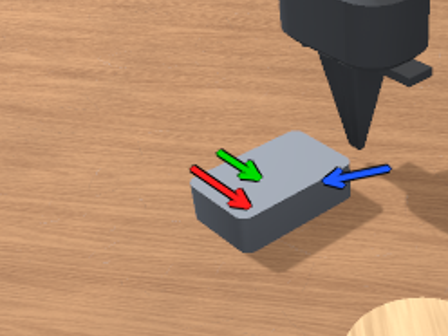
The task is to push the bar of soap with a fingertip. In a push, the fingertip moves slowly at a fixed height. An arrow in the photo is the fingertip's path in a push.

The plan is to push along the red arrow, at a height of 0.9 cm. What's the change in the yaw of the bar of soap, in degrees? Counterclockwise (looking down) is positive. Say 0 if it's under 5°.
30
